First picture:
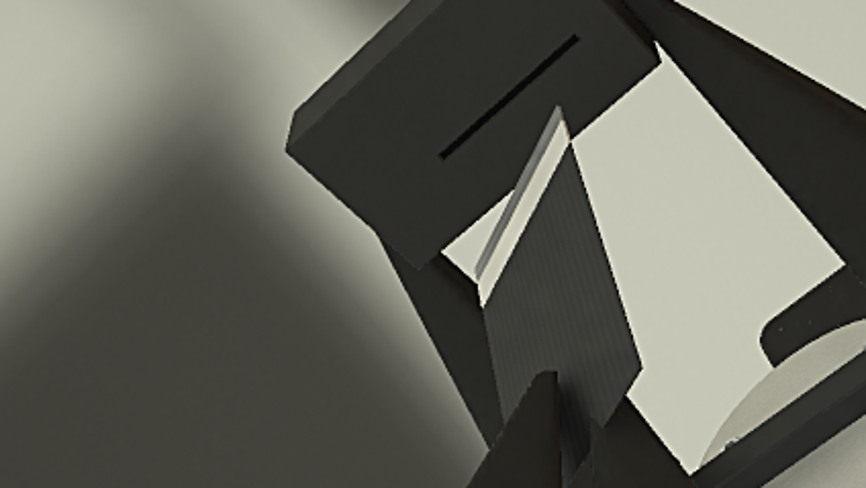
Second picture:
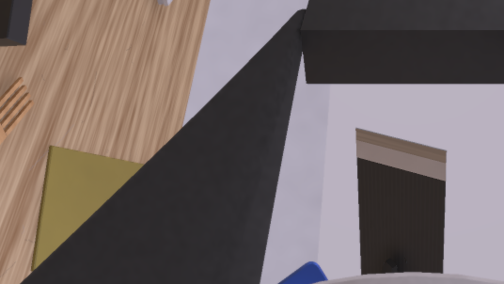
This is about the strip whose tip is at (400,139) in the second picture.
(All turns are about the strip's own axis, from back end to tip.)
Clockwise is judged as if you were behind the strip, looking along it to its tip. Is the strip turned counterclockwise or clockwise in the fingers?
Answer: clockwise
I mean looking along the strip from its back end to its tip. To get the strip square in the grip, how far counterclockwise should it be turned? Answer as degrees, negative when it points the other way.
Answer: 28.6
